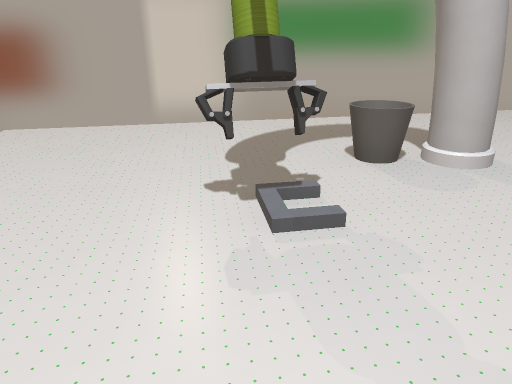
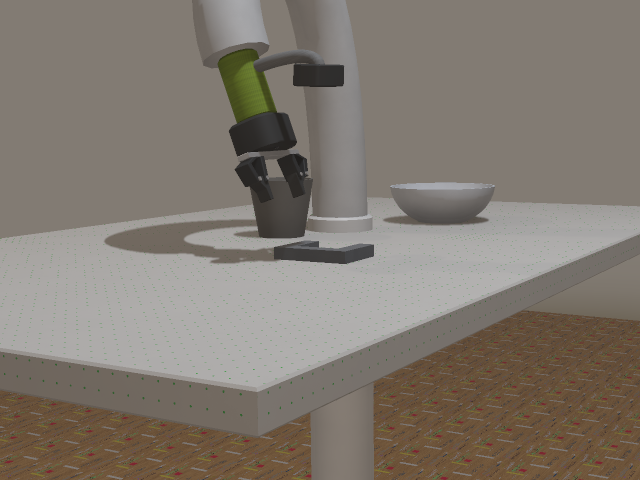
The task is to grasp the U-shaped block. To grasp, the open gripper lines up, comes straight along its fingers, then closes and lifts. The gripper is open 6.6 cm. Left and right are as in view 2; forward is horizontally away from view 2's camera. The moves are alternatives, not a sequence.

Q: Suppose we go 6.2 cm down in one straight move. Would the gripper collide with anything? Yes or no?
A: Yes

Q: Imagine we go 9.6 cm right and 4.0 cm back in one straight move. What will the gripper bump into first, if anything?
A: Nothing

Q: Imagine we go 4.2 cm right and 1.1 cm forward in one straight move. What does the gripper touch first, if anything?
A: Nothing

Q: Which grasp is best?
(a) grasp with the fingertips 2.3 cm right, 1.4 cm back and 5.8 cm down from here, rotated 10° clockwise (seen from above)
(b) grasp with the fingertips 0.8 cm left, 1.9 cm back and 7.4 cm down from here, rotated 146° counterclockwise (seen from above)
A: (a)

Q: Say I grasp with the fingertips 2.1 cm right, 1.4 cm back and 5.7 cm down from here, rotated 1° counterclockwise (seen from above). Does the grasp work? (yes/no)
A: yes

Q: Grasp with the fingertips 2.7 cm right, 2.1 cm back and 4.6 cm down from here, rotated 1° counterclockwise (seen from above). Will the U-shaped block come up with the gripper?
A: No.

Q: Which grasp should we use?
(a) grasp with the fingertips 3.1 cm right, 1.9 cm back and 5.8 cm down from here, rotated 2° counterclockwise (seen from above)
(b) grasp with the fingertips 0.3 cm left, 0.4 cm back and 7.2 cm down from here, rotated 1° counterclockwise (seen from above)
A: (a)

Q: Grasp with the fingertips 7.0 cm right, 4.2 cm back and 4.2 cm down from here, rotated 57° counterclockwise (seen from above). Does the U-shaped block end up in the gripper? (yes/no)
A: no

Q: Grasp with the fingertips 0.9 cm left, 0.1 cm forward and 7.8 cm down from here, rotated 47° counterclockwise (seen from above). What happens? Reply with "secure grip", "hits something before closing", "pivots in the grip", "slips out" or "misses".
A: hits something before closing

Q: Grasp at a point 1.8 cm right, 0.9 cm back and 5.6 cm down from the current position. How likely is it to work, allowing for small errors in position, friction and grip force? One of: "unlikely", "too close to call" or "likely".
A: too close to call
